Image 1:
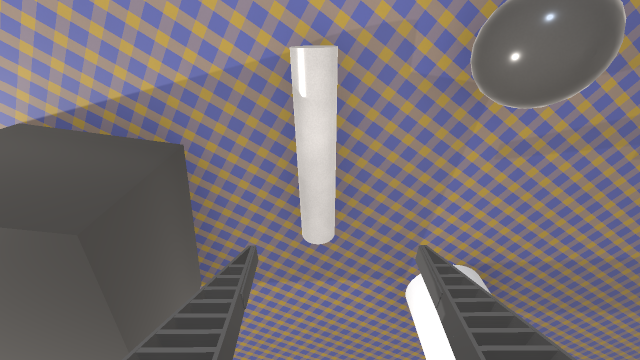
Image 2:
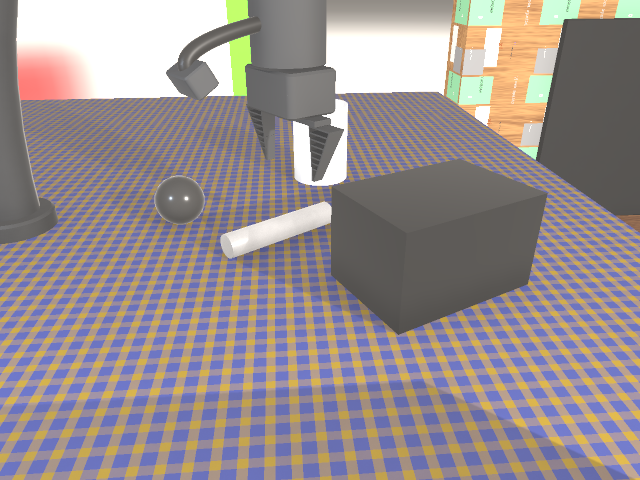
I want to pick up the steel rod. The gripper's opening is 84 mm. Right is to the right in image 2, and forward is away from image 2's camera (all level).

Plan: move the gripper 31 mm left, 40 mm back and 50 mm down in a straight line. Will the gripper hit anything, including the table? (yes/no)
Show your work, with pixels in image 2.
Path of the gripper's tip: [292, 169] to [263, 226]
Height above the table: 73 mm to 23 mm
Nothing is in the way.
Answer: no
